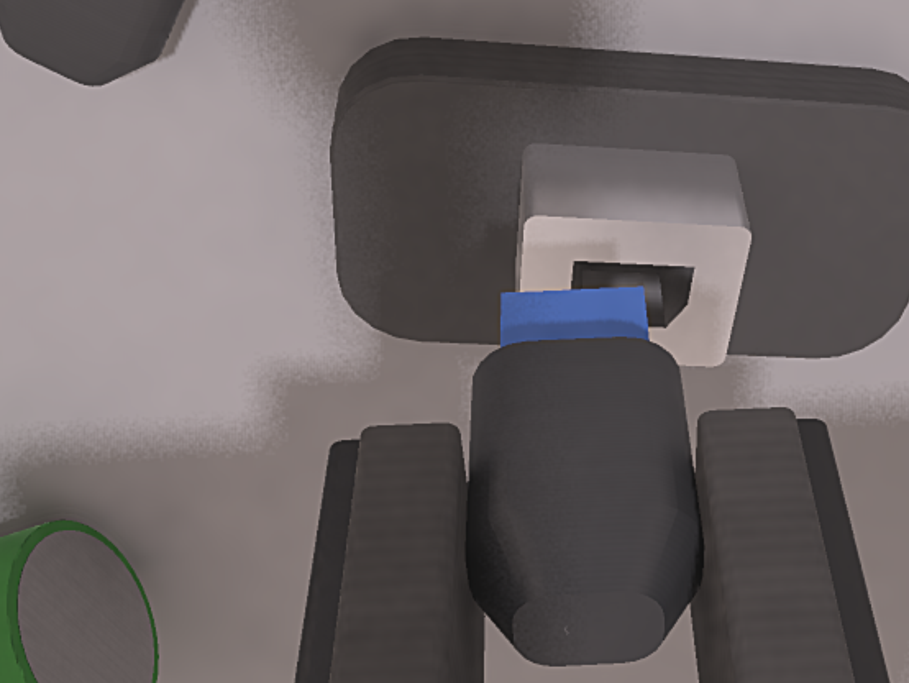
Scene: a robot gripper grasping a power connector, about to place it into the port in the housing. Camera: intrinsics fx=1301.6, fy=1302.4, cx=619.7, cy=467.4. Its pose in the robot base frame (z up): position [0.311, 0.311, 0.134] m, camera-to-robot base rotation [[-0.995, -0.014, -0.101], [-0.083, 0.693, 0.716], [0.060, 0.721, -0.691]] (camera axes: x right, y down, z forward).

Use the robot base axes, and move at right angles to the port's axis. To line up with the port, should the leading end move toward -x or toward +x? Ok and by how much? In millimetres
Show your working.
Move to the right ≈ 5.7 mm, along [-0.99, -0.14, 0.00]
Move away from the viewer ≈ 13.5 mm, along [-0.14, 0.99, 0.00]
x: 5.7 × -0.99 + 13.5 × -0.14 = -7.5 mm
Final answer: -x, 7.5 mm

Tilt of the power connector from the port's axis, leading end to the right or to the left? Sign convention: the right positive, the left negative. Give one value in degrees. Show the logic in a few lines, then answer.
Leading end at (574, 324)
30 mm back along its center line: (586, 574)
If it were straight, that would be at (588, 584)
The difference has a component of 1.1 px to the left
At about 13.48 px/mm, that's 1.1 / 13.48 = 0.1 mm
Its tail end leans asin(0.1 / 30) = 0° that way
Final answer: 0

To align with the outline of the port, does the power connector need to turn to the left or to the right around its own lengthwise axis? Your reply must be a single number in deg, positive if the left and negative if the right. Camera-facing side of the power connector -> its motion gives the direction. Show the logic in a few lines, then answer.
Across its leading end, its midline runs from (504, 327) to (643, 321)
Matched to the port, that would run from (504, 321) to (642, 328)
So it's rolled about 7° to the left
Final answer: -7

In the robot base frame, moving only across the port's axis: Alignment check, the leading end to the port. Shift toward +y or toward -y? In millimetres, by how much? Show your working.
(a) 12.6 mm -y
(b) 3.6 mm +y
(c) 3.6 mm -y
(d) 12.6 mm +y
Move to the right ≈ 5.7 mm, along [-0.99, -0.14, 0.00]
Move away from the viewer ≈ 13.5 mm, along [-0.14, 0.99, 0.00]
y: 5.7 × -0.14 + 13.5 × 0.99 = 12.6 mm
Final answer: d

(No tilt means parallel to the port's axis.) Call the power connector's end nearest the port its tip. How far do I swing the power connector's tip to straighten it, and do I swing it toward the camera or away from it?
2°, toward the camera

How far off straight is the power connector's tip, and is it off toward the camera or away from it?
2°, away from the camera

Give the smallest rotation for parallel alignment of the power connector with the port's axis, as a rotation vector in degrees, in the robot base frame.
[-2, 0, 0]

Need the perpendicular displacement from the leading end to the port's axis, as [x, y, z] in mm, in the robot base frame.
[-7.5, 12.6, 0.0]

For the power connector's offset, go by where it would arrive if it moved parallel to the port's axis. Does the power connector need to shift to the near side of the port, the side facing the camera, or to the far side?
far

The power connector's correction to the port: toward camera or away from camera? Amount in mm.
Away from camera, 13.5 mm.

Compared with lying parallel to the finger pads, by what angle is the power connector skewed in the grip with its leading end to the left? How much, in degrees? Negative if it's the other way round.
0

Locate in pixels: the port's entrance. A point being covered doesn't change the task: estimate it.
(629, 295)

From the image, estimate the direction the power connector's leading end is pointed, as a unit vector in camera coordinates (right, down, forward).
[-0.06, -0.70, 0.72]

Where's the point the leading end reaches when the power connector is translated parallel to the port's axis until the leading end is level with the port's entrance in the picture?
(567, 195)
